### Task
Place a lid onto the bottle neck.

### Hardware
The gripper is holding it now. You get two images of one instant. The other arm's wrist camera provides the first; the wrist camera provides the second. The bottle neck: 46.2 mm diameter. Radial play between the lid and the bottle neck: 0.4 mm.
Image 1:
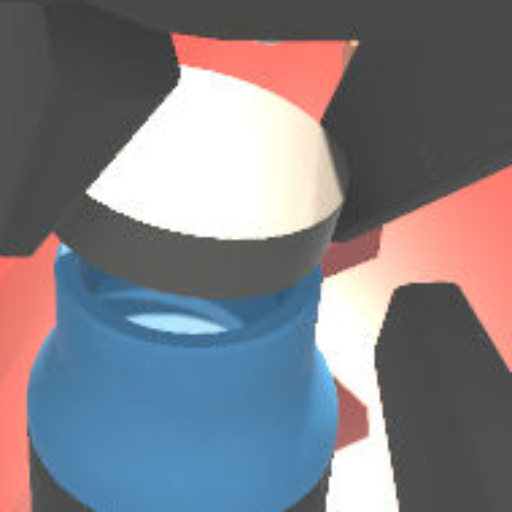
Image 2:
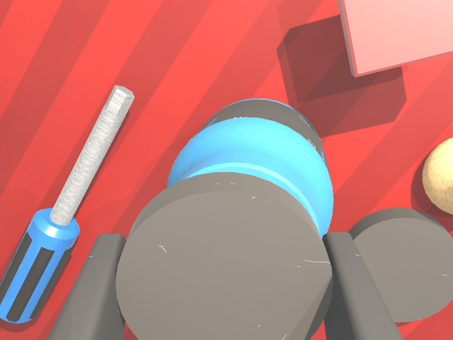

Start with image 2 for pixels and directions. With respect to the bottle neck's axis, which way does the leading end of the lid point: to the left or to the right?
Left
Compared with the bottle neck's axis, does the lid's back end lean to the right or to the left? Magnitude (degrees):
9° right
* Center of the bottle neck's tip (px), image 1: [187, 260]
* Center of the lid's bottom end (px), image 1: [180, 199]
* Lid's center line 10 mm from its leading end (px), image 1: [192, 150]
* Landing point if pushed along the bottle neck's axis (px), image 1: [177, 261]
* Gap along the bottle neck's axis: 12.9 mm
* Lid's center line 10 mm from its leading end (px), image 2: [224, 286]
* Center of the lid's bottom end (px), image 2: [224, 263]
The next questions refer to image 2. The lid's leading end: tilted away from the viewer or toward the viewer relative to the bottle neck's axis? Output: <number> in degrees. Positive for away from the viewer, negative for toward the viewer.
-1
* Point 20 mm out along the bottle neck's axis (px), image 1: [192, 162]
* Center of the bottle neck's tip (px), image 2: [237, 242]
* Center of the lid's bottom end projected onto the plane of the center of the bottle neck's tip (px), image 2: [230, 241]
